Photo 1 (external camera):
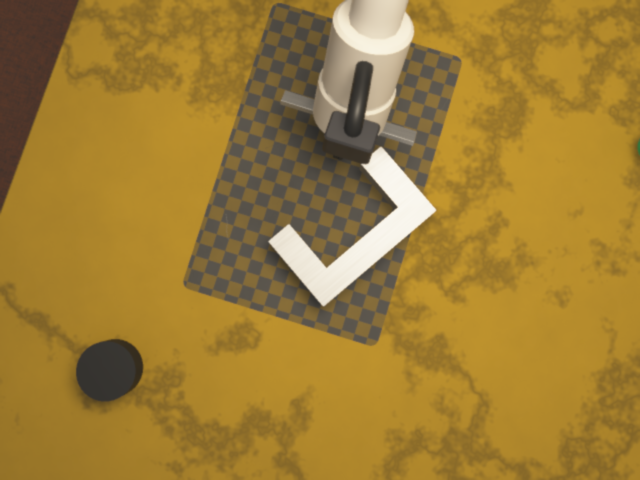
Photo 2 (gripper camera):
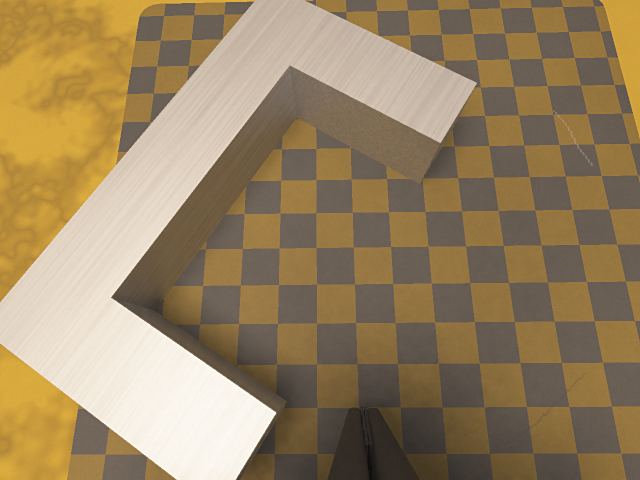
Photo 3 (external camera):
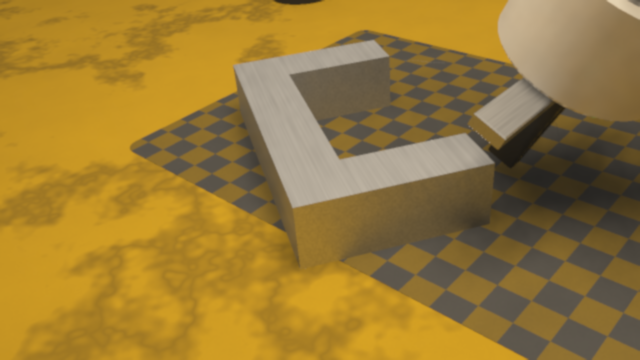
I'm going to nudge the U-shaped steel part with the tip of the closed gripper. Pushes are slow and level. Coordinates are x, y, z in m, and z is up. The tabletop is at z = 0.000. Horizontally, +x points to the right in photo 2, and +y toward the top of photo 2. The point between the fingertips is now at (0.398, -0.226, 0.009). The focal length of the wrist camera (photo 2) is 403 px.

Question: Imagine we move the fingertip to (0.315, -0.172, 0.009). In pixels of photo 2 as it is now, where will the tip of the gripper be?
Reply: (111, 253)

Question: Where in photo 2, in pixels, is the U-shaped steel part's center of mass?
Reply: (232, 198)

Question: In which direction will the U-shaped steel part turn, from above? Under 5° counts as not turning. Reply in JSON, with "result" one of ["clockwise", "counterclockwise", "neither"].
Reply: {"result": "clockwise"}

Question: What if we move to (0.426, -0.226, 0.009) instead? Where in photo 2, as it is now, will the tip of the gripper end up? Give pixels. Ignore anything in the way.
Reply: (457, 427)
